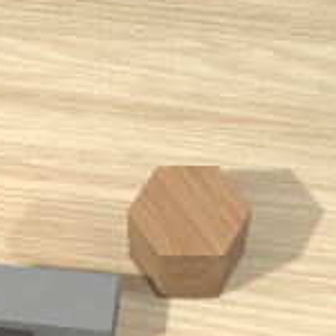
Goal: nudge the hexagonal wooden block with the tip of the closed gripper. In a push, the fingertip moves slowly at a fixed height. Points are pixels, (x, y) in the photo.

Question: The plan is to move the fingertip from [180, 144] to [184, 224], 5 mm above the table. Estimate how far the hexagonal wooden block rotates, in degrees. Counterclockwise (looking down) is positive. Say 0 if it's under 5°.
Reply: 0
